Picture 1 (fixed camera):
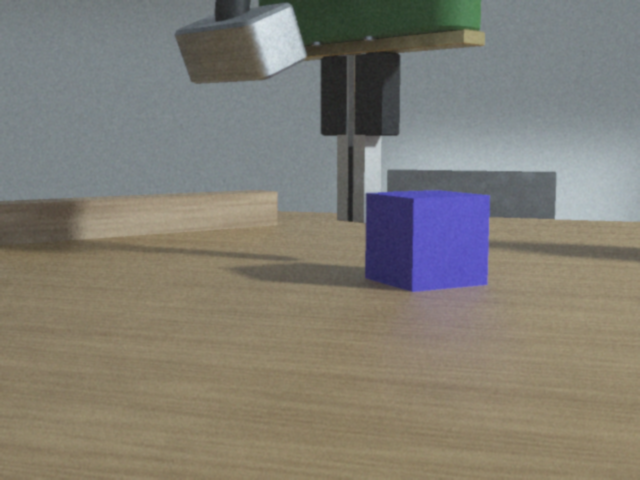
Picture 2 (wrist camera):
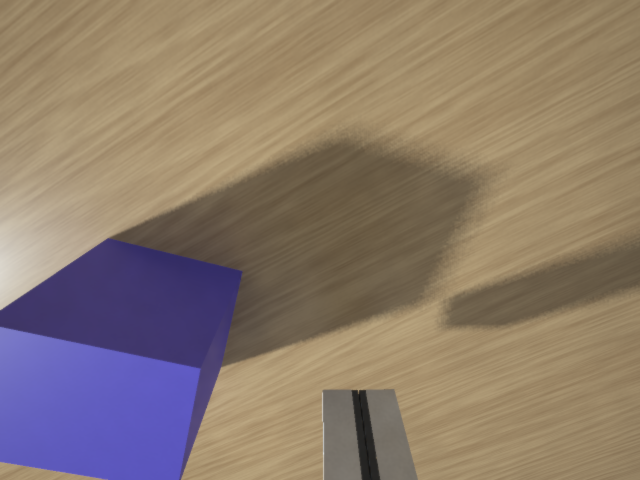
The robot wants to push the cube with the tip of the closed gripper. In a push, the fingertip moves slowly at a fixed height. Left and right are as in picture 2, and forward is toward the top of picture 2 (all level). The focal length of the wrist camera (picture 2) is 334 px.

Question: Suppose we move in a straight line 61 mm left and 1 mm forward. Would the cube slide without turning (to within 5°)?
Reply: No
